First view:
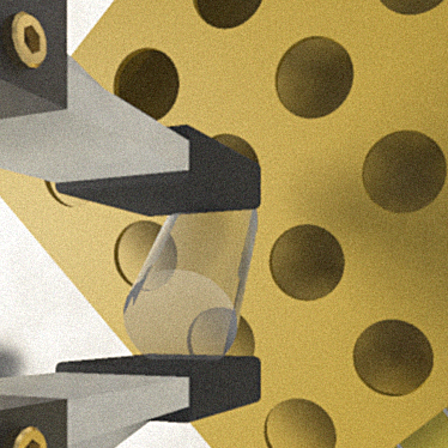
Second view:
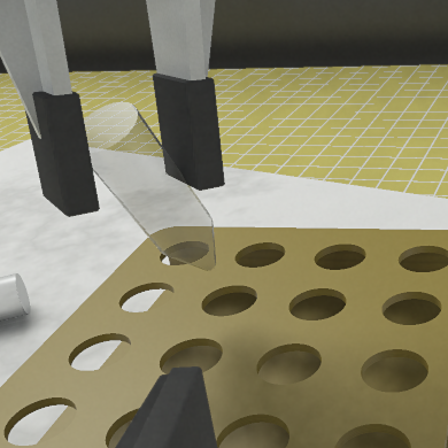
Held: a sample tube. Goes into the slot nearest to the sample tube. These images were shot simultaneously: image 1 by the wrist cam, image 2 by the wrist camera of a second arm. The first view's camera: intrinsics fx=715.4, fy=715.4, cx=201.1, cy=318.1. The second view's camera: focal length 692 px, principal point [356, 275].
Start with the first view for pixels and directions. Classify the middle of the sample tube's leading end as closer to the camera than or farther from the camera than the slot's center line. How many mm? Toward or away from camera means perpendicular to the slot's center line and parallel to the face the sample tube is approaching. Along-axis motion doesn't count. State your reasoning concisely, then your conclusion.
The first view: tip at [224, 193], slot at [224, 172]
The second view: tip at [209, 265], slot at [229, 300]
Let g be the gap along the axis, d the offset away from the first view's camera, and s the offset downward in the first view
s ≈ 5.5 mm
In the first view it looks -0.8 mm out along the axis: 0.33 g + 0.94 d - 0.04 s = -0.8
In the second view it looks 13.5 mm out along the axis: 0.86 g + 0.51 d - 0.1 s = 13.5
Solving: g = 21.1 mm, d = -8.0 mm
So: 8.0 mm closer
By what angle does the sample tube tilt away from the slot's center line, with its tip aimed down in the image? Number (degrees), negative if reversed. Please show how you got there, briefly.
Tip at [224, 193]
50 mm back along its center line: [193, 282]
If it were straight, that would be at [136, 187]
The difference has a component of 88.5 px down in the image
At about 5.29 px/mm, that's 88.5 / 5.29 = 16.7 mm
Its back end leans asin(16.7 / 50) = 20° that way, so its tip points up in the image
So: -20
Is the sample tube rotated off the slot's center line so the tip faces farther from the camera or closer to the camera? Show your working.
Tip at [224, 193]
50 mm back along its center line: [193, 282]
If it were straight, that would be at [136, 187]
The difference has a component of 57.0 px closer to the camera
At about 4.85 px/mm, that's 57.0 / 4.85 = 11.8 mm
Its back end leans asin(11.8 / 50) = 14° that way, so its tip points farther from the camera
So: Farther
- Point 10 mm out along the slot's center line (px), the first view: [211, 170]
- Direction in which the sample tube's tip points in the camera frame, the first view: [0.15, -0.49, 0.86]
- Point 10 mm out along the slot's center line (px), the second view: [224, 277]
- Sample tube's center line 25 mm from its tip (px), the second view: [174, 219]
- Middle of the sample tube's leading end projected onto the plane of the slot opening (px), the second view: [221, 315]
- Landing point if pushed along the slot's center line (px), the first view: [249, 195]
